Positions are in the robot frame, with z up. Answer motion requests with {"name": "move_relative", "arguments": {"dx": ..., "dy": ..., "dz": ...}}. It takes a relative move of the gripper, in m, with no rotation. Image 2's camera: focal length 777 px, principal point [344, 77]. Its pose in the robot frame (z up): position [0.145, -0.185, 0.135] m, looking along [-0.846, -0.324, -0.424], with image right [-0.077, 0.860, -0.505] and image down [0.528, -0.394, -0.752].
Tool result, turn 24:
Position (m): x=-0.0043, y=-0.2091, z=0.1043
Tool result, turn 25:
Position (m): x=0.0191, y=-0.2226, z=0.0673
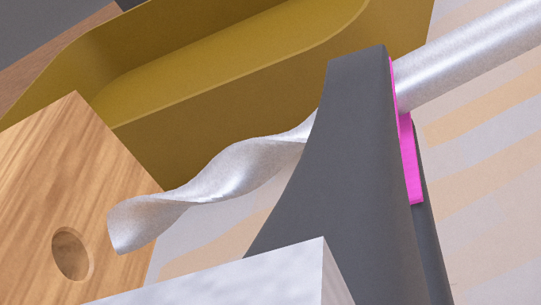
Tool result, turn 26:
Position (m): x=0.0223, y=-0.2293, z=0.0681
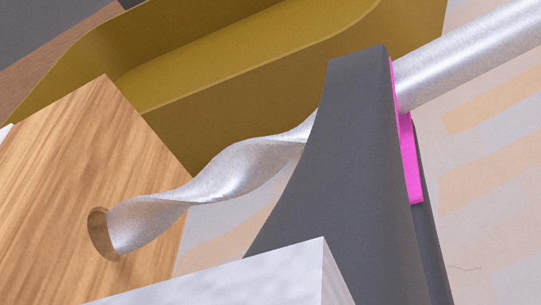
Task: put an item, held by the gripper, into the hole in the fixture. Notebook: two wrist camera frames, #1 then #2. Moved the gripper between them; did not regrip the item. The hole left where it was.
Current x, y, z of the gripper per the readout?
x=0.0223, y=-0.2293, z=0.0681

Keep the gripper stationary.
{"name": "move_relative", "arguments": {"dx": 0.0000, "dy": 0.0000, "dz": 0.0000}}

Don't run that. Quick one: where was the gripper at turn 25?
x=0.0191, y=-0.2226, z=0.0673
